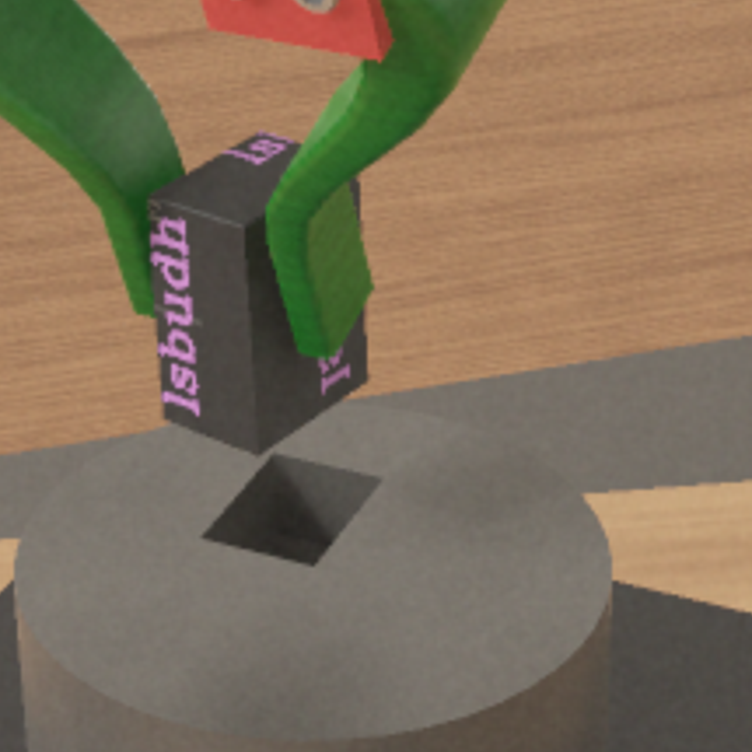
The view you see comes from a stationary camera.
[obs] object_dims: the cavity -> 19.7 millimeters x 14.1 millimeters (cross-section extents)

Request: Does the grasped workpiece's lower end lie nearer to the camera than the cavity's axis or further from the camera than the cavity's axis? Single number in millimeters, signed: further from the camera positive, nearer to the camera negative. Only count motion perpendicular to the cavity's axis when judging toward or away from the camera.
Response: -9
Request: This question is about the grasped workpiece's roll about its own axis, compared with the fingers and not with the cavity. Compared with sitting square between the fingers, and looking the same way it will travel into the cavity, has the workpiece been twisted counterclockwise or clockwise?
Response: clockwise
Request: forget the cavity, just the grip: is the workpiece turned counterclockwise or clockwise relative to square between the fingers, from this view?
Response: clockwise
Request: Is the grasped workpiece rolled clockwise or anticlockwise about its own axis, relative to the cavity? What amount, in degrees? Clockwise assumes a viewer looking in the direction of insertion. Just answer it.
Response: clockwise, 14°
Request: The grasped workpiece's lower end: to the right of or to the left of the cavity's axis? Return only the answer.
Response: left
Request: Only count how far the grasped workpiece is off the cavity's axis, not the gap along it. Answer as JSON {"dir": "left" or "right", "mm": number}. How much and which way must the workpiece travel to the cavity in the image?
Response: {"dir": "right", "mm": 3}
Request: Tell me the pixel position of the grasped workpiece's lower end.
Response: [266, 402]
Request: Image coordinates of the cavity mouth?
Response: [293, 508]
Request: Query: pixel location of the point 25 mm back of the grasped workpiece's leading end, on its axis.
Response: [253, 196]
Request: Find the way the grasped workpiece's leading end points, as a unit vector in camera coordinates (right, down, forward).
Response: [0.09, 0.90, 0.43]
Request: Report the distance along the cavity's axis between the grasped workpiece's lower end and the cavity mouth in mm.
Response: 20 mm
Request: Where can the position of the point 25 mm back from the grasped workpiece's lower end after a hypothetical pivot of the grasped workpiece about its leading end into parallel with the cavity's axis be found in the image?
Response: [259, 197]
